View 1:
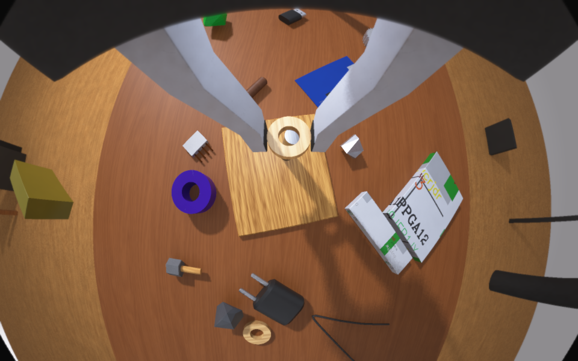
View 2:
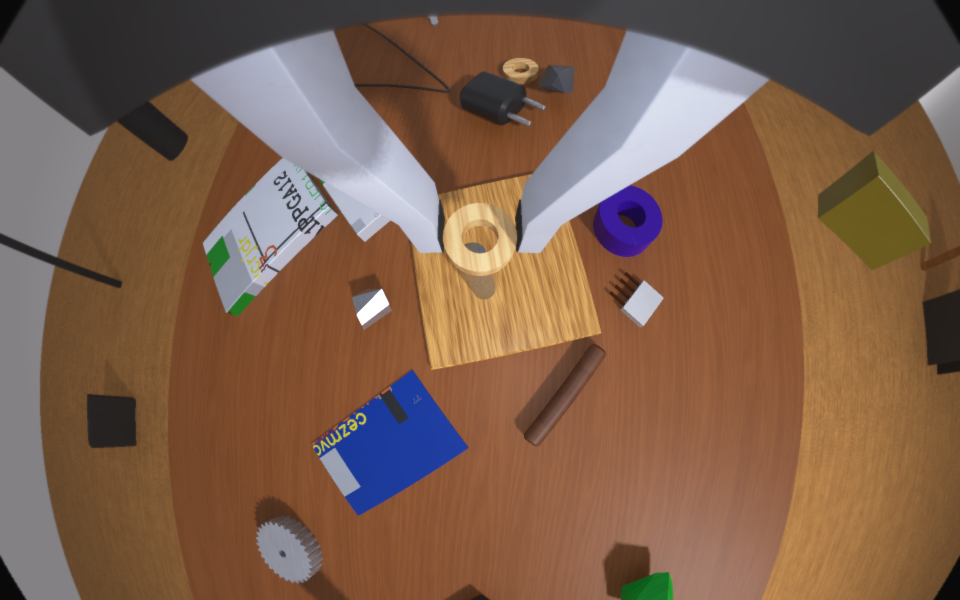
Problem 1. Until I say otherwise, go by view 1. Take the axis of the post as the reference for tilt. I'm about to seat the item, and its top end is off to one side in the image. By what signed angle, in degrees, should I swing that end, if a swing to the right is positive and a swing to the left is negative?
7°
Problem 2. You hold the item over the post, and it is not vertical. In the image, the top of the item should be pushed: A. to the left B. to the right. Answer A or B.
B
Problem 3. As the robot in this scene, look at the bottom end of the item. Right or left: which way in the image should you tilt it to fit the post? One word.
left
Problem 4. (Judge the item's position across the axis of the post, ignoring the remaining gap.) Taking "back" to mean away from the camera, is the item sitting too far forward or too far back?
too far forward
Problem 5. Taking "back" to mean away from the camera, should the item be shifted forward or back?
back
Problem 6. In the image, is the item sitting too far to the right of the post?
No
